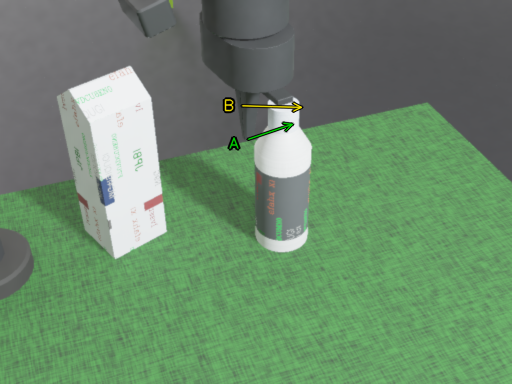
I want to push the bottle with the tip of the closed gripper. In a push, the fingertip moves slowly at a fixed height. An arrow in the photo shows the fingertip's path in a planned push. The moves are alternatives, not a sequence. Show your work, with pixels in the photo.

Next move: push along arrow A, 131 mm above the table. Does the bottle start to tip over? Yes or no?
Center of mass: (282, 183)
Path: (248, 139) to (292, 124)
The push is 131 mm up, and the edge of the base is 27 mm past the center of mass.
Tipping takes table friction over about 0.2, and most tables have more.
Answer: Yes

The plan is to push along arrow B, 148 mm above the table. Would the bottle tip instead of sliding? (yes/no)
Center of mass: (282, 183)
Path: (242, 105) to (301, 107)
The push is 148 mm up, and the edge of the base is 27 mm past the center of mass.
Tipping takes table friction over about 0.2, and most tables have more.
Answer: yes
